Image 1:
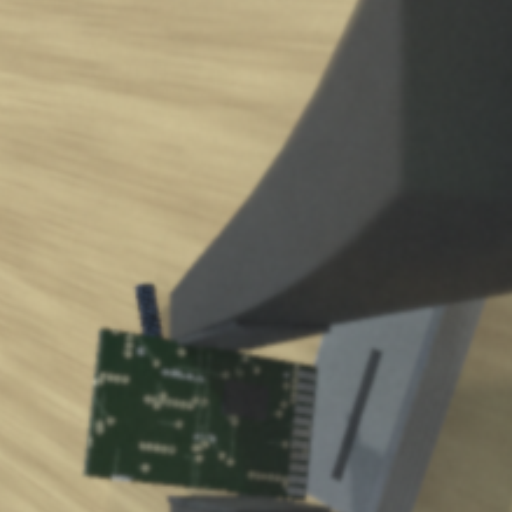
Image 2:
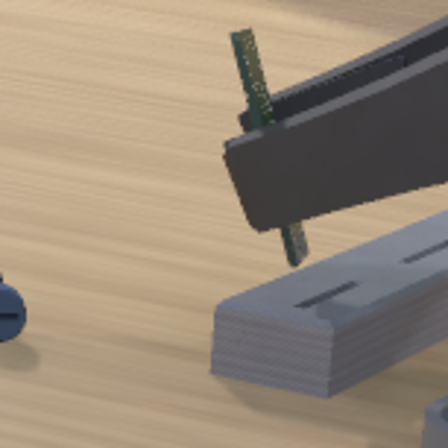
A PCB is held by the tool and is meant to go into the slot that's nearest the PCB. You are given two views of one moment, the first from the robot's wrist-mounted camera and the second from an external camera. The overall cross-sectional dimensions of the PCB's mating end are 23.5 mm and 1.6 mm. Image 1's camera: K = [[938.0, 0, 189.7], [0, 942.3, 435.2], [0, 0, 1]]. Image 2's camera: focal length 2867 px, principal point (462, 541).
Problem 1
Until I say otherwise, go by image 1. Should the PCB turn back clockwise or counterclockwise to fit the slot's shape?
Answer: clockwise
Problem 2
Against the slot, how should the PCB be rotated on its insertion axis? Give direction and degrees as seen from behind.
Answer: Clockwise 21.4°
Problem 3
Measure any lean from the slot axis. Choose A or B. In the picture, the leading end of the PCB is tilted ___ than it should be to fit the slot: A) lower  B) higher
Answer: A
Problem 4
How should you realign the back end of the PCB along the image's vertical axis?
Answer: Tilt it down
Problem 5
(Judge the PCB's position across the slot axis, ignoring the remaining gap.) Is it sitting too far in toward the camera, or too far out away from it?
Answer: Too far out away from it
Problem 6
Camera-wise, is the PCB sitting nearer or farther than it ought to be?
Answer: farther
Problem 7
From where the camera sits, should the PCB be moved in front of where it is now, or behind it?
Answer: in front
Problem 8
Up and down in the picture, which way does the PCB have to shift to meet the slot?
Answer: Up
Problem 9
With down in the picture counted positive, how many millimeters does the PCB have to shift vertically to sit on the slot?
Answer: -3.1 mm
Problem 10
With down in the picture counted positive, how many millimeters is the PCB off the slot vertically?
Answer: 3.1 mm
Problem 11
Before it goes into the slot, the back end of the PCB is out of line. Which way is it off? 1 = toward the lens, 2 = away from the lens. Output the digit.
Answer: 2
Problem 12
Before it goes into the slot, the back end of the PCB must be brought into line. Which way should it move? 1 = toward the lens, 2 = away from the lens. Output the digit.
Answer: 1
